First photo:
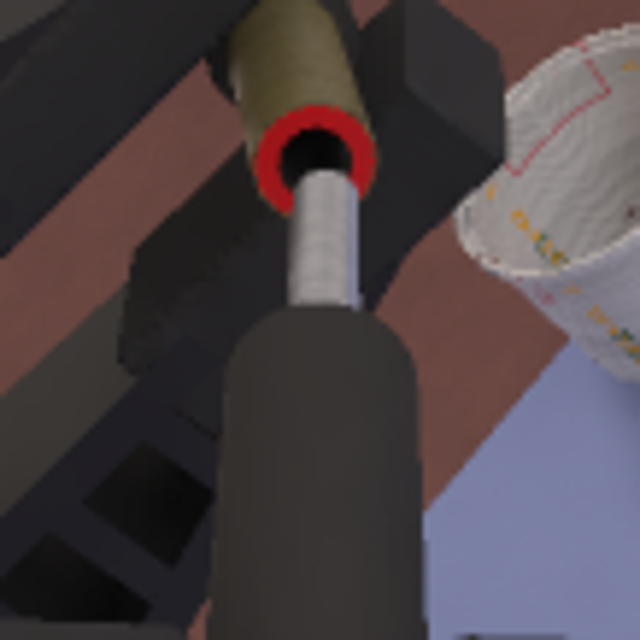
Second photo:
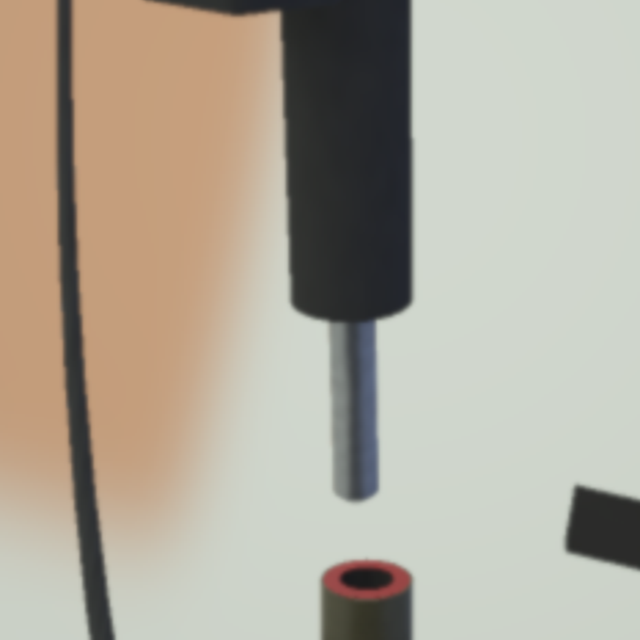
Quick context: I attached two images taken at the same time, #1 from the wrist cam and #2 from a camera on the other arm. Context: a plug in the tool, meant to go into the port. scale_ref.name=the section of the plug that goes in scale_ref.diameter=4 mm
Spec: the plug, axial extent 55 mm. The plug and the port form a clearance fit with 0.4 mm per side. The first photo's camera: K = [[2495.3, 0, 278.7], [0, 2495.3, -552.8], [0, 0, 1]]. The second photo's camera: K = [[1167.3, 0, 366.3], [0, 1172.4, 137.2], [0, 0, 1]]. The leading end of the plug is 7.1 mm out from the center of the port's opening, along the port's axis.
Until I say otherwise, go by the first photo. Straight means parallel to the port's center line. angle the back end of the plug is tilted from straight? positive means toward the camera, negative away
-5°

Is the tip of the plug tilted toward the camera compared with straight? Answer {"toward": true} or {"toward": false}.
{"toward": true}

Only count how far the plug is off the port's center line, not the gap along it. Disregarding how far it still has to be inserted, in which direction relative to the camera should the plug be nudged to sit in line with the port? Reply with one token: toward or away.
away
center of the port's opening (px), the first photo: [315, 162]
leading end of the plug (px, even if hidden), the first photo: [326, 194]
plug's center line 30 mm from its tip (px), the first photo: [318, 543]
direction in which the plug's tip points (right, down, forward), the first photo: [0.03, -0.27, 0.96]
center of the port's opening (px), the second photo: [366, 578]
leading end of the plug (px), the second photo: [356, 494]
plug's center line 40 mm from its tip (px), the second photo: [346, 33]
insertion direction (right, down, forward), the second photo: [0.00, 1.00, 0.06]
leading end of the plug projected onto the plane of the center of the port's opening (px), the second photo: [356, 574]
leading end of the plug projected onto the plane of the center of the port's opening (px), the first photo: [312, 144]

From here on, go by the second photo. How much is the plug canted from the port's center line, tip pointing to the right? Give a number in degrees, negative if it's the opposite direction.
1
